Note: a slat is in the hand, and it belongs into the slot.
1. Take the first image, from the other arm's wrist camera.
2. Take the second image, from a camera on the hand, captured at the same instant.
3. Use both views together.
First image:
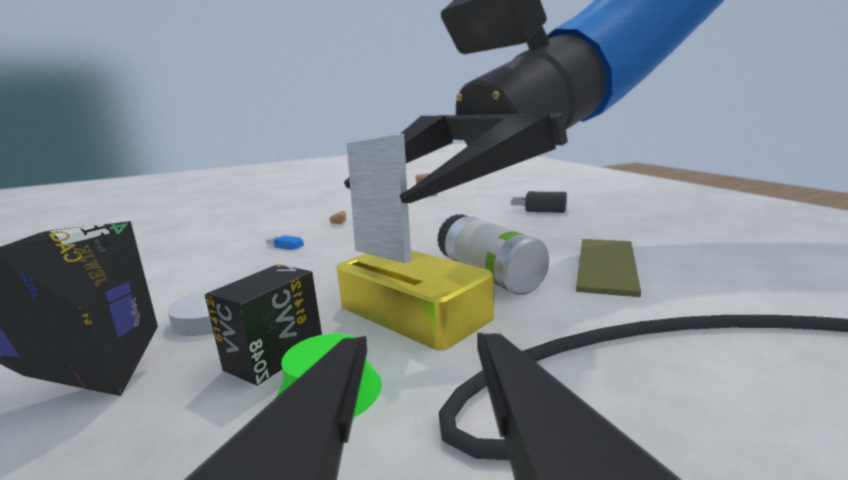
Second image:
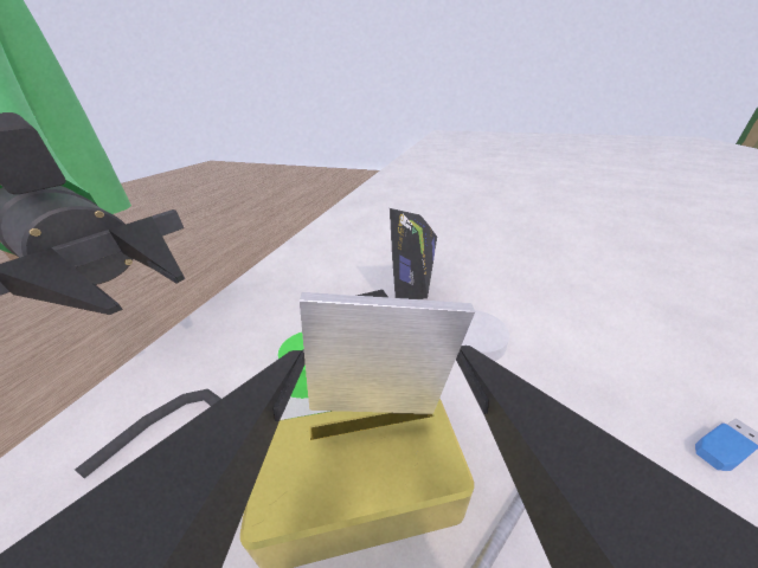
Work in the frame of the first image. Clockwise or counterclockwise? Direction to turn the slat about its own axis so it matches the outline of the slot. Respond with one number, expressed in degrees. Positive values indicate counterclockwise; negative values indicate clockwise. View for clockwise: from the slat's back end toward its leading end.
9
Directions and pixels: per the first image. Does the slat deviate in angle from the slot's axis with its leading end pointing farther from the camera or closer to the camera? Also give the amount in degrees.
Closer, 9 degrees
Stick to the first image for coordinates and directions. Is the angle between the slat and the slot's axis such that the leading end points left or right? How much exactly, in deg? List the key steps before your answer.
Leading end at (381, 256)
50 mm back along its center line: (374, 168)
If it were straight, that would be at (372, 169)
The difference has a component of 2.7 px right
At about 1.82 px/mm, that's 2.7 / 1.82 = 1.5 mm
Its back end leans asin(1.5 / 50) = 2° that way, so its leading end points left
=> Left, 2 degrees
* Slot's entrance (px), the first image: (383, 271)
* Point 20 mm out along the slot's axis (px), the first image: (380, 239)
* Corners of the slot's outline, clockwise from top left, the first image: (349, 263), (357, 260), (422, 281), (414, 284)
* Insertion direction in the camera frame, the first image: [0.06, 0.95, 0.31]
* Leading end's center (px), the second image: (372, 407)
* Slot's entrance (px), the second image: (372, 421)
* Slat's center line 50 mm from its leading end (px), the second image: (384, 335)
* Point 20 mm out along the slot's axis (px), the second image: (371, 394)
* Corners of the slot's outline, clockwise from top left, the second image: (310, 426), (429, 404), (432, 415), (310, 439)
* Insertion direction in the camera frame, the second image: [0.00, 0.84, 0.55]
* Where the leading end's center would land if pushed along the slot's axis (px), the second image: (373, 420)
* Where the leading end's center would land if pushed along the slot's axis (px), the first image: (382, 271)
